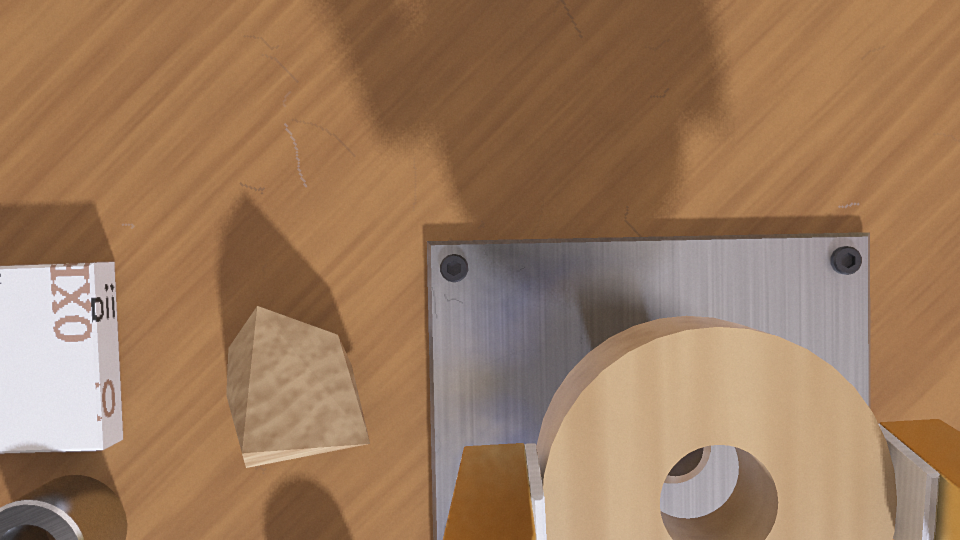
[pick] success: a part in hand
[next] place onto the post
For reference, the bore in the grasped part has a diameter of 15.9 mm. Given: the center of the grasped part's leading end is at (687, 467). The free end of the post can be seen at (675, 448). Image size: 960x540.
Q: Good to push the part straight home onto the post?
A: Yes. It's lined up and straight, so push it straight on.
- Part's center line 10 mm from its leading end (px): (705, 488)
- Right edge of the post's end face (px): (703, 448)
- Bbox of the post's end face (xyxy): [647, 420, 703, 476]
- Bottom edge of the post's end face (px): (675, 476)
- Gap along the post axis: 7.9 mm
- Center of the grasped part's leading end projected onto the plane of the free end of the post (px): (675, 454)
